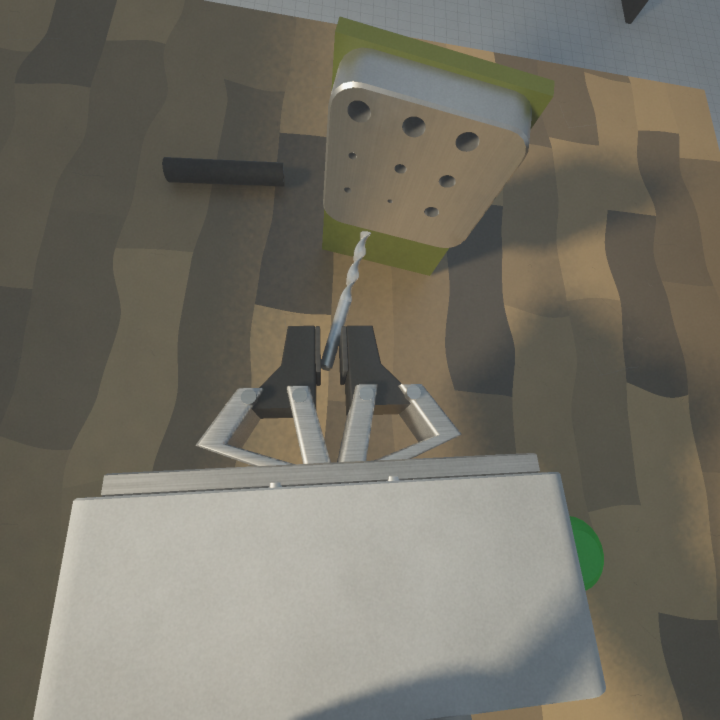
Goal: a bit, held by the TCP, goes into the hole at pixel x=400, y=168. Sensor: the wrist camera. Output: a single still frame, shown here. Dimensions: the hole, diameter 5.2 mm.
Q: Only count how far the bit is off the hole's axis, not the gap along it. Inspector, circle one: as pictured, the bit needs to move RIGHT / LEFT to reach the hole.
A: Right

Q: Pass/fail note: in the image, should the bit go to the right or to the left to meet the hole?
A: To the right

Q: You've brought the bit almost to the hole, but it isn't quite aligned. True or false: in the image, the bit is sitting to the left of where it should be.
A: True

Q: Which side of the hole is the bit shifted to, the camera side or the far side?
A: The far side, 1.3 mm.

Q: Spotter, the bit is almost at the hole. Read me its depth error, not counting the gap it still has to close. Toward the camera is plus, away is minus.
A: -1.3 mm

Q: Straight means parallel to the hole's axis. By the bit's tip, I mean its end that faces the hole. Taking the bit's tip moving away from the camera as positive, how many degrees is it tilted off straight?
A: 7°

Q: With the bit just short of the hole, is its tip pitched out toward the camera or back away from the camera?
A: Back away from the camera

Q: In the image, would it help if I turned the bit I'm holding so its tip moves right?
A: No
